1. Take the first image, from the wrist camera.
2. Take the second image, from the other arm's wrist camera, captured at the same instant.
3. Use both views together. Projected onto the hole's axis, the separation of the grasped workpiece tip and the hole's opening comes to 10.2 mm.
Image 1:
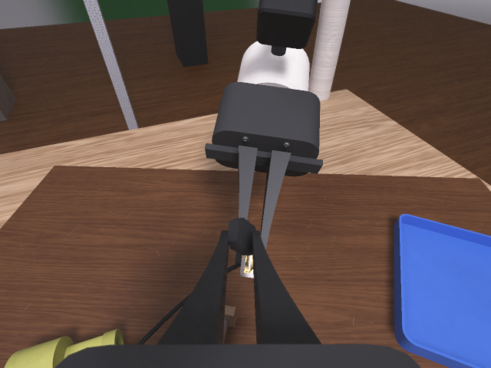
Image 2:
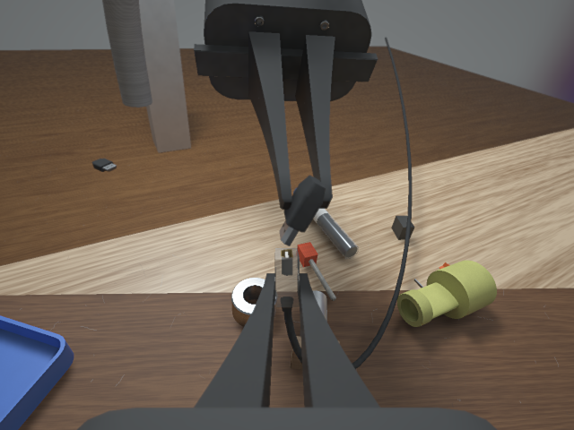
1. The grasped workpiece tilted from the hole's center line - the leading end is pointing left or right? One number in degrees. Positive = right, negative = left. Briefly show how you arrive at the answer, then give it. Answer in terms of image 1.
Leading end at [254, 244]
30 mm back along its center line: [233, 230]
If it were straight, that would be at [257, 242]
The difference has a component of 24.5 px left
At about 1.79 px/mm, that's 24.5 / 1.79 = 13.7 mm
Its back end leans asin(13.7 / 30) = 27° that way, so its leading end points right
Final answer: 27

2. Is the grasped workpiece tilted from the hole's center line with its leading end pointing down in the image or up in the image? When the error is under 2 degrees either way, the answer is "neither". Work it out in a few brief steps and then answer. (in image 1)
Leading end at [254, 244]
30 mm back along its center line: [233, 230]
If it were straight, that would be at [257, 242]
The difference has a component of 12.4 px up in the image
At about 1.82 px/mm, that's 12.4 / 1.82 = 6.8 mm
Its back end leans asin(6.8 / 30) = 13° that way, so its leading end points down in the image
Final answer: down

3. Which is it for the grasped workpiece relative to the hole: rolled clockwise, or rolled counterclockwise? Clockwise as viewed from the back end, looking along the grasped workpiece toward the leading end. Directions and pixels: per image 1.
counterclockwise

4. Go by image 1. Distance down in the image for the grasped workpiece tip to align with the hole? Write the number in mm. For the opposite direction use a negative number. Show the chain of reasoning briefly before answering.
Leading end at [254, 244], hole at [250, 261]
Gap along the axis ≈ 10.2 mm
Pushed straight in, it lands at [254, 245]
Its miss has a component of 15.8 px up in the image
Scale that way ≈ 1.5 px/mm
Offset = 15.8 / 1.5 = 10.5 mm
Final answer: 10.5
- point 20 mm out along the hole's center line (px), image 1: [251, 261]
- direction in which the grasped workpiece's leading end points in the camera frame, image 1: [0.44, 0.45, 0.78]
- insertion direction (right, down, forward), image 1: [-0.02, 0.27, 0.96]
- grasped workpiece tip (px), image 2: [283, 237]
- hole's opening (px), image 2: [286, 253]
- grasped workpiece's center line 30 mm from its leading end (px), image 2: [317, 181]
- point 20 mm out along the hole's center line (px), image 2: [286, 213]
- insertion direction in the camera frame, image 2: [0.00, 0.99, 0.14]
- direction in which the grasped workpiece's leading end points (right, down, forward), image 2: [-0.48, 0.83, 0.28]
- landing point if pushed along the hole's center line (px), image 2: [284, 259]

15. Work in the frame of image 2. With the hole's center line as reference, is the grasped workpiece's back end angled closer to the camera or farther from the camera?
closer

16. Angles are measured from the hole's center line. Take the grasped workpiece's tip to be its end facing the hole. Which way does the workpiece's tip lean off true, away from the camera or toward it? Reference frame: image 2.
Away
